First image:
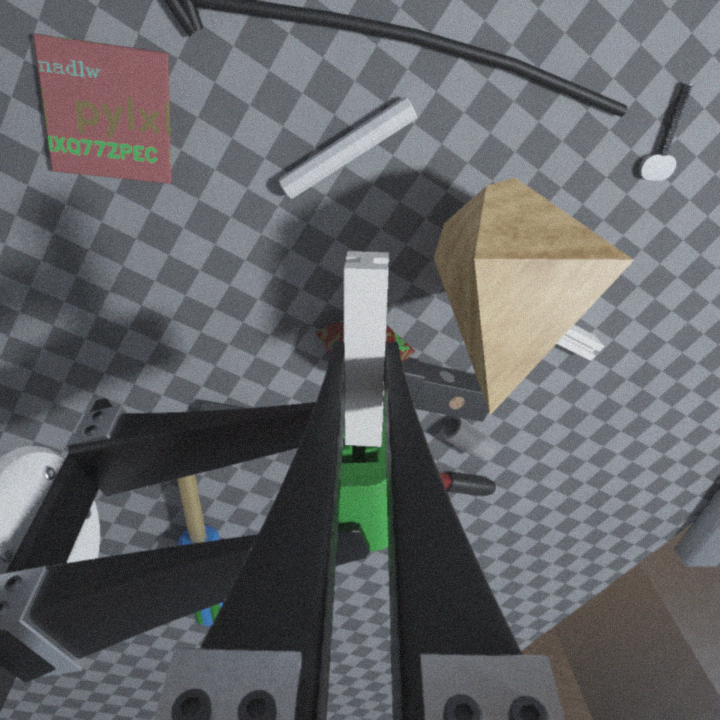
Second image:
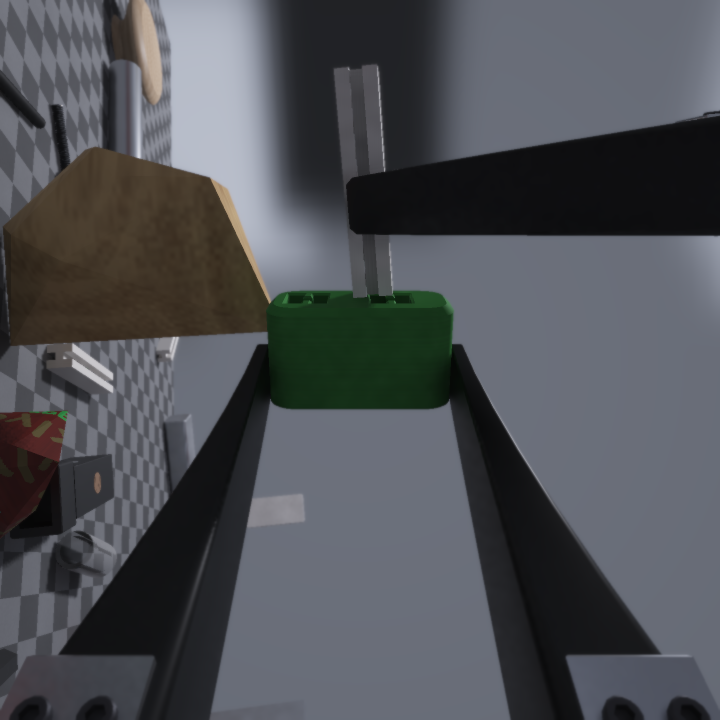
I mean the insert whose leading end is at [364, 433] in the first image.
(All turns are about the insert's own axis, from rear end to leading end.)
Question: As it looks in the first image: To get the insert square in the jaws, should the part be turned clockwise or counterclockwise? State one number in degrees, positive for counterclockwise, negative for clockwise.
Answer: 3
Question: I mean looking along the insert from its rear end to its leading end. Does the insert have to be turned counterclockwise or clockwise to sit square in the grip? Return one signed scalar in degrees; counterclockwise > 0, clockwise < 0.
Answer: 3
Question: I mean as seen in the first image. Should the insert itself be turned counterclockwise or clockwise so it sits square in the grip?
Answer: counterclockwise
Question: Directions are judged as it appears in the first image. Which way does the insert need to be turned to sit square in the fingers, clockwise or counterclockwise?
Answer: counterclockwise
